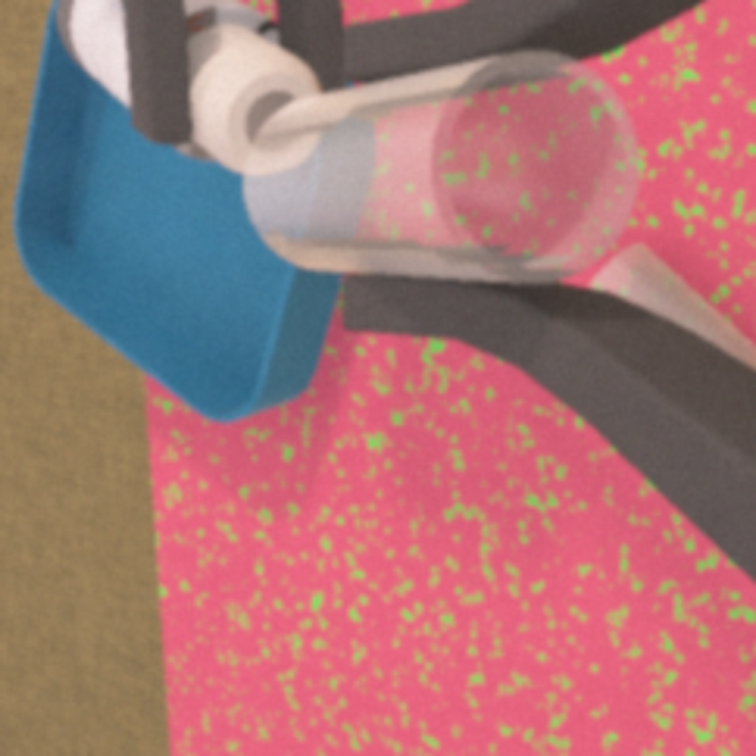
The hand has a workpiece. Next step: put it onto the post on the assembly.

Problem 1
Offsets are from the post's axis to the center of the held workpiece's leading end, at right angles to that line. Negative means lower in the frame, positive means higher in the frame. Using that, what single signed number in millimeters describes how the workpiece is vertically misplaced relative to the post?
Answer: -0.9 mm
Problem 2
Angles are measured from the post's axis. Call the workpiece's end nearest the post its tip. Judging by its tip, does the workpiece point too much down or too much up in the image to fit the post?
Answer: down
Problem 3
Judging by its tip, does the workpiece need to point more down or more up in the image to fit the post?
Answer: up
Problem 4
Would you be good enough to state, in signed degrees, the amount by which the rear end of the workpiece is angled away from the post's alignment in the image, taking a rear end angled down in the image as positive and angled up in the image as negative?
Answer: -17.4°
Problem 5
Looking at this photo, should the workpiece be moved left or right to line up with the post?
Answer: It should be moved right.
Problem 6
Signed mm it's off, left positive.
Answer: 2.6 mm
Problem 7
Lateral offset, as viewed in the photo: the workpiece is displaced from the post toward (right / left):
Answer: Left
